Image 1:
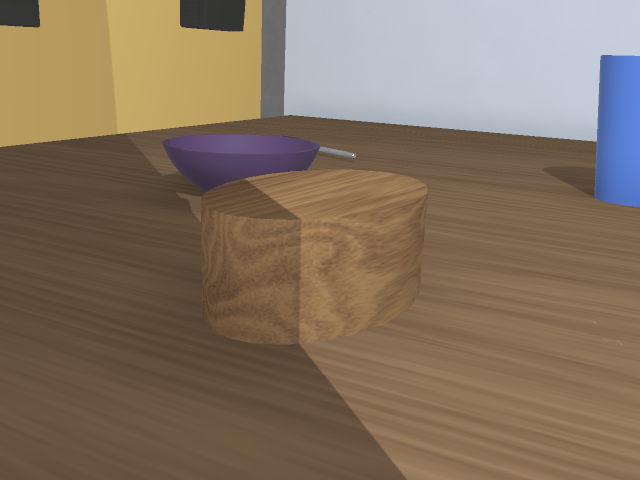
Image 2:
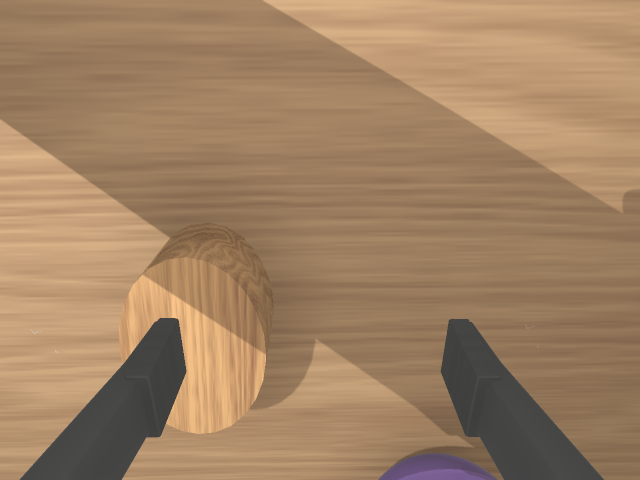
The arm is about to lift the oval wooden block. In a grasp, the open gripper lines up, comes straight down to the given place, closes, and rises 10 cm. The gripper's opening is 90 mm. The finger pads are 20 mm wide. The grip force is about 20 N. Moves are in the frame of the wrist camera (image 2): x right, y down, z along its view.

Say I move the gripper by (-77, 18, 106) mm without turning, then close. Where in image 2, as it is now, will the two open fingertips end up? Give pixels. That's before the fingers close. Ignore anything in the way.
(111, 332) and (263, 332)

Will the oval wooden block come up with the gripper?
No.
